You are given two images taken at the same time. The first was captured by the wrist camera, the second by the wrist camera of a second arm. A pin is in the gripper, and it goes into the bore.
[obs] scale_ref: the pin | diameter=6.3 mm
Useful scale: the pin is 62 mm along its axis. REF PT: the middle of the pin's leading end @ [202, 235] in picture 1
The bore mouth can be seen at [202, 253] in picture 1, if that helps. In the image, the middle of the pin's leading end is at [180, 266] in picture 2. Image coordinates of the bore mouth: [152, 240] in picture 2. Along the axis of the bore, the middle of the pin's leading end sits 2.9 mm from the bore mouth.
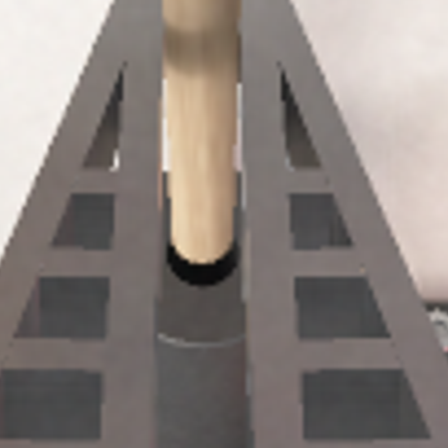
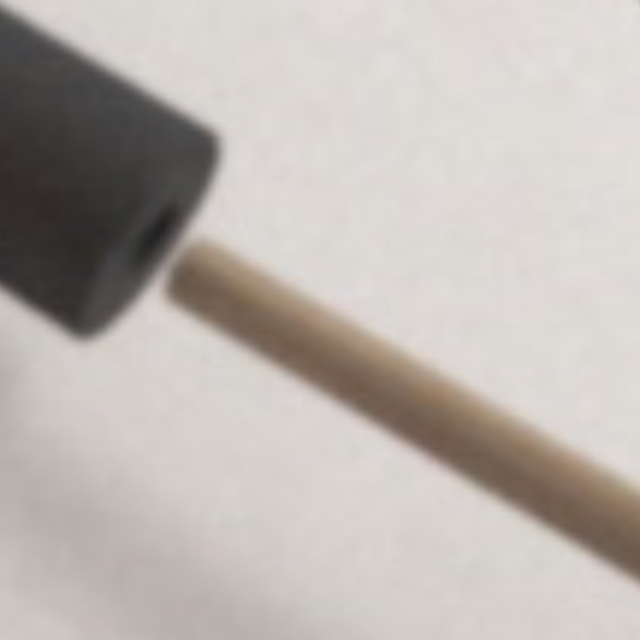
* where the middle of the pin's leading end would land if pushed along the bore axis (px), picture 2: [150, 246]
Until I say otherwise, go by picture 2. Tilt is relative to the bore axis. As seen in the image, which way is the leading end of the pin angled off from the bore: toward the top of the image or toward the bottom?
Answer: bottom
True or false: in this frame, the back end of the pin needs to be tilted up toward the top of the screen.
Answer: False
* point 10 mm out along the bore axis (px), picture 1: [202, 215]
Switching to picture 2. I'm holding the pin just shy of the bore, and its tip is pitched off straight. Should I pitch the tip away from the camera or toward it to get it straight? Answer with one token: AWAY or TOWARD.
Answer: TOWARD
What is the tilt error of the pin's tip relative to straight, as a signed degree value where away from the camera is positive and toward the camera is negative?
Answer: +2°
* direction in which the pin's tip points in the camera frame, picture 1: [0.00, 0.57, 0.82]
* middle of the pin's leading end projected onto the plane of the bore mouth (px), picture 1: [202, 246]
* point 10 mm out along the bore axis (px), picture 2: [261, 308]
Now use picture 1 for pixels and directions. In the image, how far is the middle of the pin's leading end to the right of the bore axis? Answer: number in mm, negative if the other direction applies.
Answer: 0
